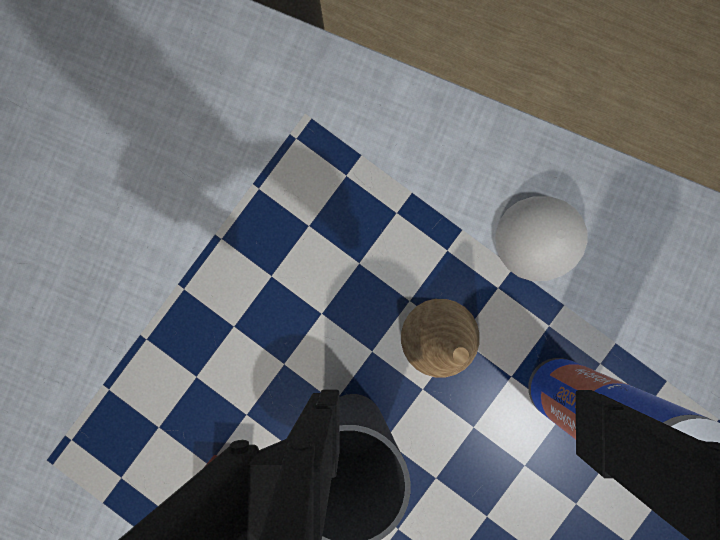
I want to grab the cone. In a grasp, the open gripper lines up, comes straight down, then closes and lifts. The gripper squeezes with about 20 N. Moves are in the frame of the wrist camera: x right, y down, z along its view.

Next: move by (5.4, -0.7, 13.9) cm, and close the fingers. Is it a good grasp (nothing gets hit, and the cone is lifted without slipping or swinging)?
Yes
